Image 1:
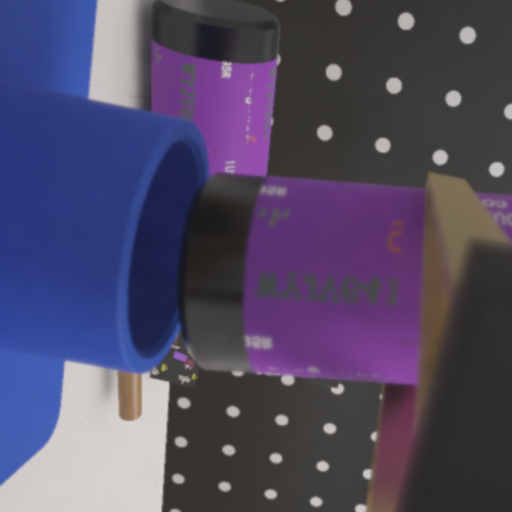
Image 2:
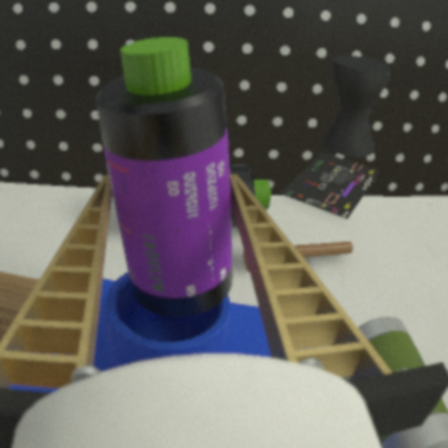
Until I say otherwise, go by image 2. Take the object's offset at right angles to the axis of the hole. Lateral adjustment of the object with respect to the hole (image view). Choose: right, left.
Left
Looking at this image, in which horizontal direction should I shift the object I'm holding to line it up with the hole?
To the left.
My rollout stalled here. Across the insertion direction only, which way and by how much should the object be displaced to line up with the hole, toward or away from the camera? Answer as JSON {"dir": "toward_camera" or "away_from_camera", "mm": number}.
{"dir": "toward_camera", "mm": 3.8}
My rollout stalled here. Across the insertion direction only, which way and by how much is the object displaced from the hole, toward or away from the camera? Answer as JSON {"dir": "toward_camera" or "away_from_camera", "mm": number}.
{"dir": "away_from_camera", "mm": 3.8}
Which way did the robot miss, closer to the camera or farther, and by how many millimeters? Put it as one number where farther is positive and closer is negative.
+3.8 mm
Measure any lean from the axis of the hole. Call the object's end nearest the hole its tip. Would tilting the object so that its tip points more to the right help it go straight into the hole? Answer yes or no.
no
